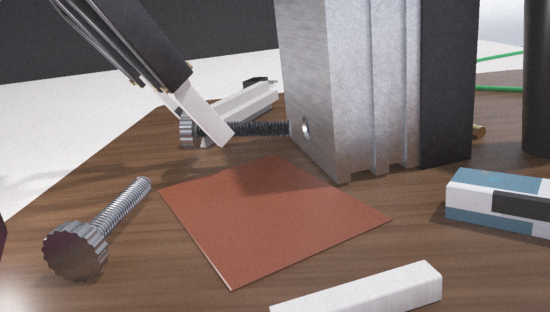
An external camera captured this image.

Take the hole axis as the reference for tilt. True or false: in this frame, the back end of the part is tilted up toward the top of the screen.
True
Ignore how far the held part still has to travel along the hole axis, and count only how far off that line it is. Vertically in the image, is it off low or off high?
High
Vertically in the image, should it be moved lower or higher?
Lower
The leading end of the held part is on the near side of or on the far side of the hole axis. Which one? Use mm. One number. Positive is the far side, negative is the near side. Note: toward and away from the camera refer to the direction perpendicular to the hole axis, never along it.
-2
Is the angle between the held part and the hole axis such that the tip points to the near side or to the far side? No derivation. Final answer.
near side
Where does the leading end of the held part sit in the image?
(291, 128)
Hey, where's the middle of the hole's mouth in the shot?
(305, 127)
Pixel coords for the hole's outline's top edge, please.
(304, 118)
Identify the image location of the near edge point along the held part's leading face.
(290, 128)
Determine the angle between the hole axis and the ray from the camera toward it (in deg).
74°
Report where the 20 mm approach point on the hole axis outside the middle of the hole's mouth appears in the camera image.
(273, 133)
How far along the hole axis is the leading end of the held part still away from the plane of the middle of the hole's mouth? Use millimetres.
10 mm
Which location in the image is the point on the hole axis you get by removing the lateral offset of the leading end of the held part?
(290, 130)
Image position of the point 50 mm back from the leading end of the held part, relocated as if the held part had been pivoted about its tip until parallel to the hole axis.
(206, 144)
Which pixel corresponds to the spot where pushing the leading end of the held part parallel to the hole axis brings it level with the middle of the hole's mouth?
(306, 125)
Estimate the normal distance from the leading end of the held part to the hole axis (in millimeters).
2 mm
